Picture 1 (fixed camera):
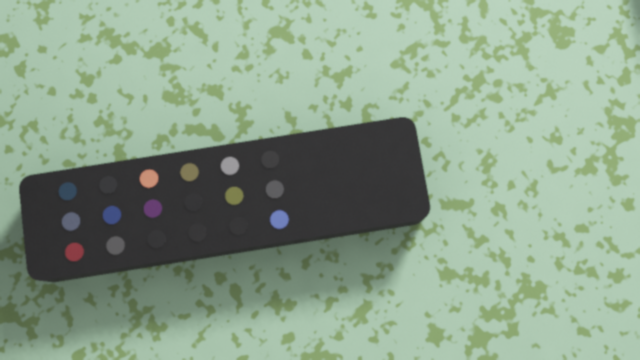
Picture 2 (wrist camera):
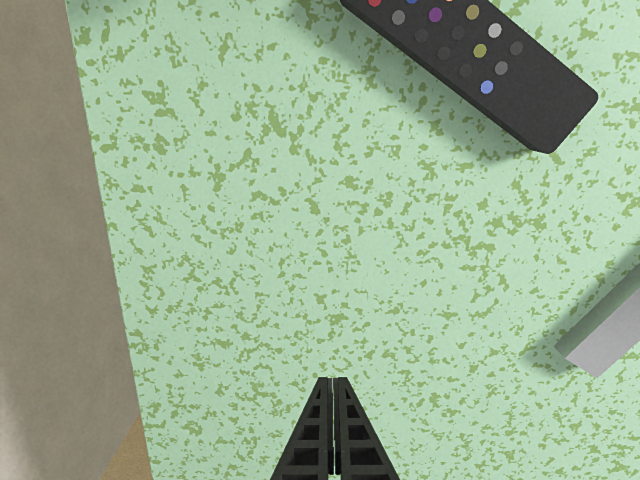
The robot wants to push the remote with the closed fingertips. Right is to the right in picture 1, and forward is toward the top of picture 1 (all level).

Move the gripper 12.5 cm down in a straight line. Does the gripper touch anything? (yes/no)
no
